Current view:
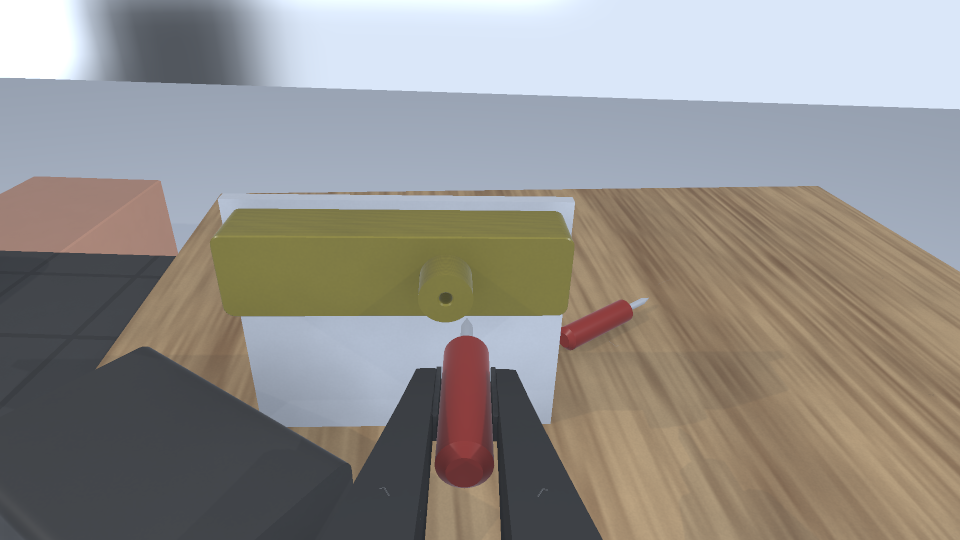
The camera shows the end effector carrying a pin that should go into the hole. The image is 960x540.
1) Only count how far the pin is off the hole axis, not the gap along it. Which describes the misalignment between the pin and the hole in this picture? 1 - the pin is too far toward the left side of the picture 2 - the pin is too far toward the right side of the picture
2
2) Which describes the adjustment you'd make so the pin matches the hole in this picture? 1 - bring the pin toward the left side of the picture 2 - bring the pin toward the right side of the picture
1
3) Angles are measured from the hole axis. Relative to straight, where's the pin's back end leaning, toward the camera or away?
It's leaning toward the camera.
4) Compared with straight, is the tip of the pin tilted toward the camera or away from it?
The tip is tilted 5.7° away from the camera.
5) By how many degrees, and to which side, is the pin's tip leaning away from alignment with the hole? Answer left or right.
1.9 degrees, right
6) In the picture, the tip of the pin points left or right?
right
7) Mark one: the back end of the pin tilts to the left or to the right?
left
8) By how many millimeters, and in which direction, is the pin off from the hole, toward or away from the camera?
5.5 mm away from the camera
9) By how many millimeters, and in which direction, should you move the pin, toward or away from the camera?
5.5 mm toward the camera
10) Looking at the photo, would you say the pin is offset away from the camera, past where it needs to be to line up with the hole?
Yes
